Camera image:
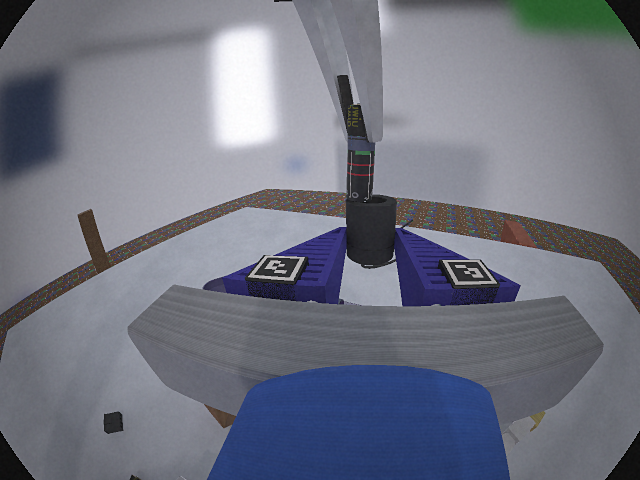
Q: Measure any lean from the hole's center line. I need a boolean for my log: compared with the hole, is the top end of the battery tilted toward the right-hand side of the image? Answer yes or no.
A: yes
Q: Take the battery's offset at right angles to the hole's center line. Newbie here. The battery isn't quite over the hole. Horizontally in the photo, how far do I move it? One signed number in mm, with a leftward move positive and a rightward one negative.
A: -6.7 mm
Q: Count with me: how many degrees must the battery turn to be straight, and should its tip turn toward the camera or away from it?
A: 5 degrees, toward the camera.
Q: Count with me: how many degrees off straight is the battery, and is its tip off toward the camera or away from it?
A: 5 degrees, away from the camera.
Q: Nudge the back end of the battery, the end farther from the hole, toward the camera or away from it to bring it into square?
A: Away from it
